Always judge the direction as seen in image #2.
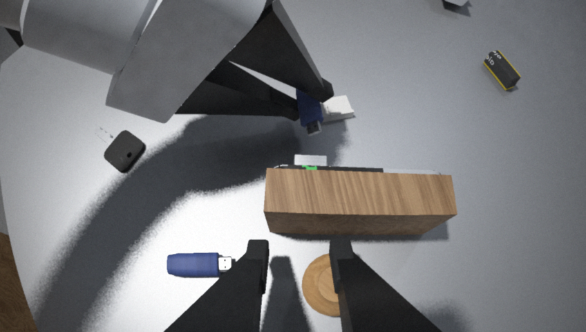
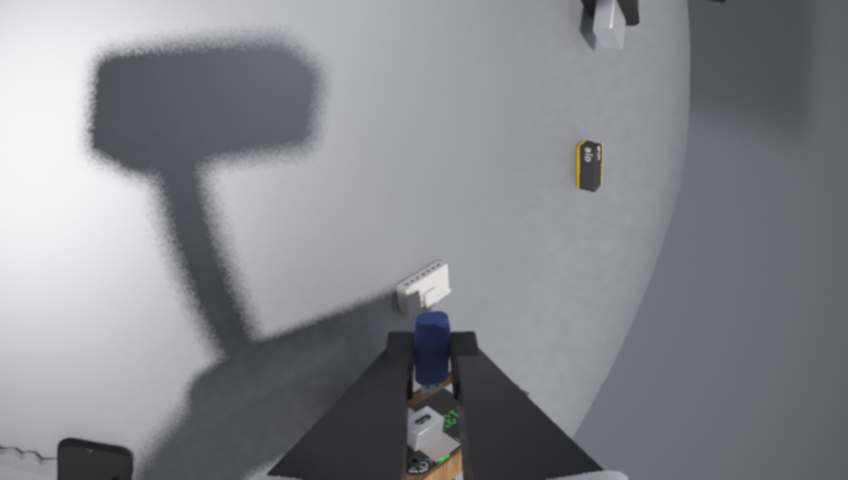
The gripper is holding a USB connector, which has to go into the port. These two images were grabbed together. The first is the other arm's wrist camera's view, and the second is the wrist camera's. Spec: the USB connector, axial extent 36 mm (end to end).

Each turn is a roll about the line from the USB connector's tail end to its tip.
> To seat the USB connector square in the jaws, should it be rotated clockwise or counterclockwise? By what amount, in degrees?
Clockwise, 15.9°
